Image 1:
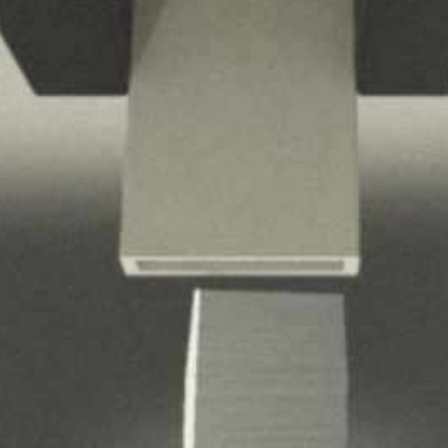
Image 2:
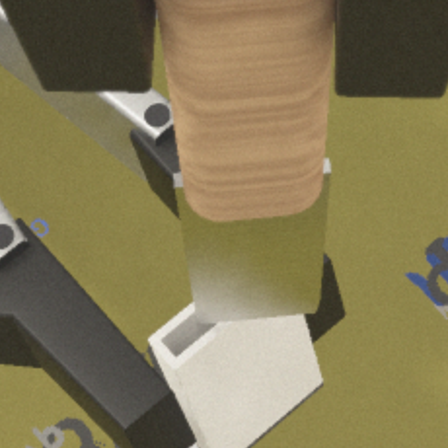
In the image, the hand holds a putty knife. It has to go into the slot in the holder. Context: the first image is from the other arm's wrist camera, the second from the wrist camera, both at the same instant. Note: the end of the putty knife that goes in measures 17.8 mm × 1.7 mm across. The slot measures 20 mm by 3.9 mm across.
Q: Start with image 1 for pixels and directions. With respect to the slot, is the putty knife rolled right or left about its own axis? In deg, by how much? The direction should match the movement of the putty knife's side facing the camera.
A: right, 35°
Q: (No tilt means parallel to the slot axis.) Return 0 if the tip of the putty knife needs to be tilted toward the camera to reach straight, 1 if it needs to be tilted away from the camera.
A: 1
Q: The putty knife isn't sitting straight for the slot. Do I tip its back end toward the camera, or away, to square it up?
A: Toward
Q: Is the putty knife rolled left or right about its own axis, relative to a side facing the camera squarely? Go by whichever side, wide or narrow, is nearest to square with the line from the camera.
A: right
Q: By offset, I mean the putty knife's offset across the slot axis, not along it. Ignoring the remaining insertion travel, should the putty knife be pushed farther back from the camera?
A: No.
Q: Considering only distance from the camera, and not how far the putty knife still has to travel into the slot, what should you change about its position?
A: Move it closer to the camera
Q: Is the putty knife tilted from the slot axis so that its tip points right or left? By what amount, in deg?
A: right, 1°
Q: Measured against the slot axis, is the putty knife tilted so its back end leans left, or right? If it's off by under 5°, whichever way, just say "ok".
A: ok
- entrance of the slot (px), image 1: [240, 266]
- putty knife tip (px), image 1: [271, 292]
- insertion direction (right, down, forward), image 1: [0.00, -0.90, 0.43]
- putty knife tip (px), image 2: [257, 316]
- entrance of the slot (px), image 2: [220, 305]
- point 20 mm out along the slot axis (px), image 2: [197, 245]
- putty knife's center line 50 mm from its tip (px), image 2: [253, 218]
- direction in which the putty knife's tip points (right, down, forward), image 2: [-0.01, 0.41, 0.91]
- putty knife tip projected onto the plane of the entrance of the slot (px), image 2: [258, 319]
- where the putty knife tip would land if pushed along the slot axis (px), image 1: [271, 281]
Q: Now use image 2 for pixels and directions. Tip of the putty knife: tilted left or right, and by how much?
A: Left by 4°
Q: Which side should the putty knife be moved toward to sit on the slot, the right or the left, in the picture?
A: left
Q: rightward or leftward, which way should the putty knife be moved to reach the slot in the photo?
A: leftward
